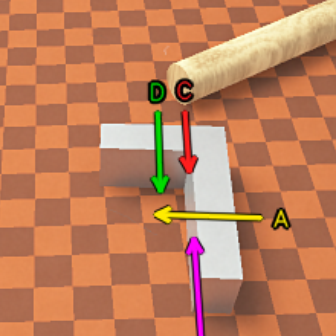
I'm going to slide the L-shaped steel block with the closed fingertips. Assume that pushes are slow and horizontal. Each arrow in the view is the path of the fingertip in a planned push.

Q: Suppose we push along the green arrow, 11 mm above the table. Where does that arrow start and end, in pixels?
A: From [157, 113] to [160, 190]

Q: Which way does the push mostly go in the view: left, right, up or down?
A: down

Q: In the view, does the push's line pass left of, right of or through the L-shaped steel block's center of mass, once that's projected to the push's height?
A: Left of it

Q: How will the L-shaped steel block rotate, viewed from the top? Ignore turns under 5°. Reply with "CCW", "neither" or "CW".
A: CCW
